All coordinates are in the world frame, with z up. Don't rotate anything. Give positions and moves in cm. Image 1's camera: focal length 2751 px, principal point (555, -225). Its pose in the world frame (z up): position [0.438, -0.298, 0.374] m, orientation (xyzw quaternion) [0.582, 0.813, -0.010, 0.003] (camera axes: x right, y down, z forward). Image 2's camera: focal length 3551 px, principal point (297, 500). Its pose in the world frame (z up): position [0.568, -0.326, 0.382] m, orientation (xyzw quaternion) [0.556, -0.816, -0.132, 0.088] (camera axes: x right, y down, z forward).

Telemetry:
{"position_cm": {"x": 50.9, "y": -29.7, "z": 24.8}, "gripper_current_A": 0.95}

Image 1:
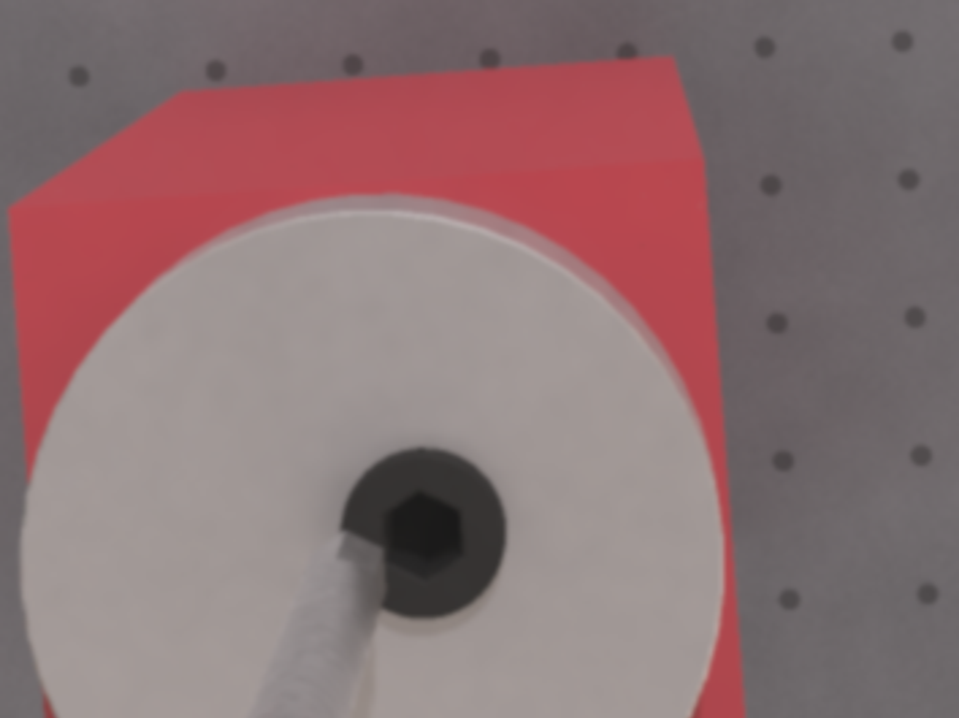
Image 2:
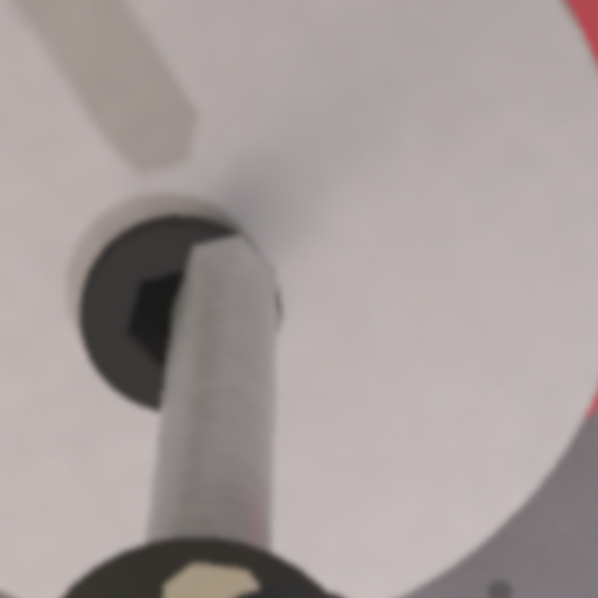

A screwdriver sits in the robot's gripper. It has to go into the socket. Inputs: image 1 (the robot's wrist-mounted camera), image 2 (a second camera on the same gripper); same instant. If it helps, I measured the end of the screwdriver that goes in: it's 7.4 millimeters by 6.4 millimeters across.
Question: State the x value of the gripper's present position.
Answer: 50.9

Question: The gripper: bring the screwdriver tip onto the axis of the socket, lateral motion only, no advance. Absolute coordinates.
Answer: {"x": 50.6, "y": -29.2, "z": 24.8}

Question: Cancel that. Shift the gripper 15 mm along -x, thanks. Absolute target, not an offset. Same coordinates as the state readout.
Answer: {"x": 49.4, "y": -29.7, "z": 24.8}
